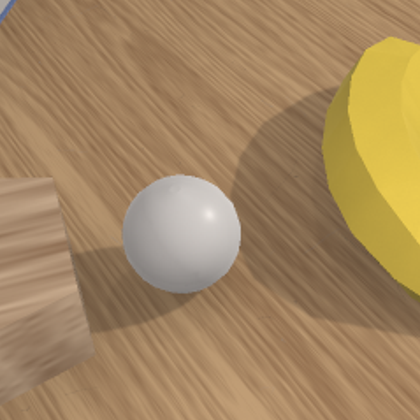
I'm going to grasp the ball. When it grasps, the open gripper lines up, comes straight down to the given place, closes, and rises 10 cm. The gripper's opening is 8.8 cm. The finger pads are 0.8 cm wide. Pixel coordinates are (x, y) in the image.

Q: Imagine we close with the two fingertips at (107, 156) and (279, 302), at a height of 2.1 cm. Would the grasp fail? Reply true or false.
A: false
